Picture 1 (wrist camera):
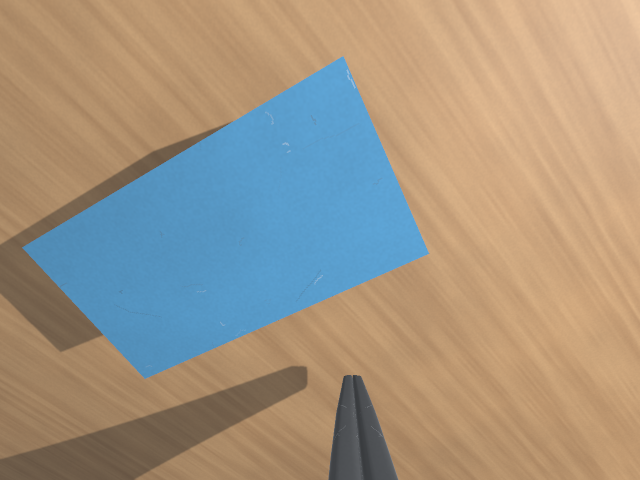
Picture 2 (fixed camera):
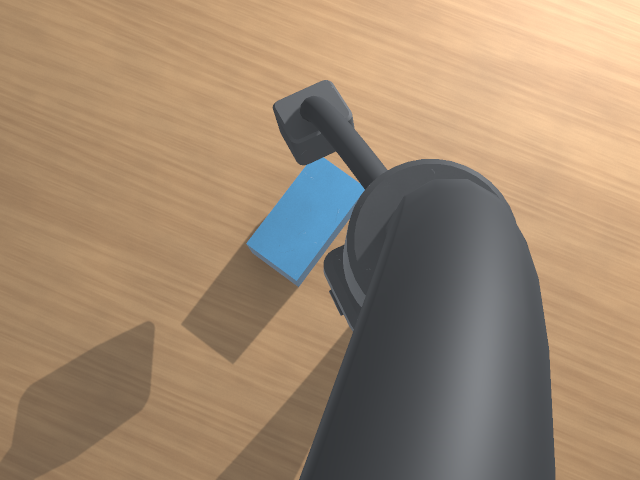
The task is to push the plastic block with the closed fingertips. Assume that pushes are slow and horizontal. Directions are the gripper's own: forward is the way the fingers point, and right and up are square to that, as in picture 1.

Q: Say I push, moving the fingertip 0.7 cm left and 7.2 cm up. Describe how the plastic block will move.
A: It slides, and turns counterclockwise by about 30° (seen from above).

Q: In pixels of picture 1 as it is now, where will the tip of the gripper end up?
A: [336, 186]

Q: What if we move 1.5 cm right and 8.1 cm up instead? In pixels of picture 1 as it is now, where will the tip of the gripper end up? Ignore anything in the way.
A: [420, 154]
